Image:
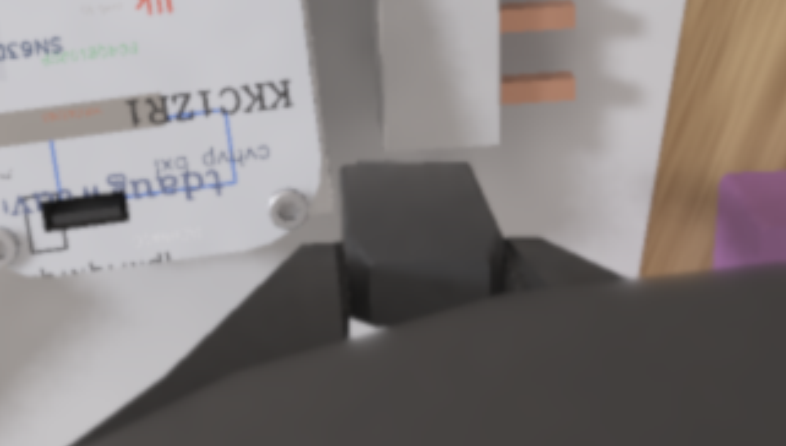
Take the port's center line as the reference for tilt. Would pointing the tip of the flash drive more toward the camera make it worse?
No
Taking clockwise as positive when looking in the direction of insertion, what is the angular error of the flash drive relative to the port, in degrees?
6°
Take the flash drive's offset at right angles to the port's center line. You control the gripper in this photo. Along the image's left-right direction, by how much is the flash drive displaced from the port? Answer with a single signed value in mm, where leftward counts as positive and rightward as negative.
-43.5 mm
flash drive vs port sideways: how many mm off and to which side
43.5 mm, right
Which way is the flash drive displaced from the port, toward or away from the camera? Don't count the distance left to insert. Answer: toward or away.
toward
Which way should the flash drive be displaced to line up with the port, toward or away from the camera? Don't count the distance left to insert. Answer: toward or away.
away
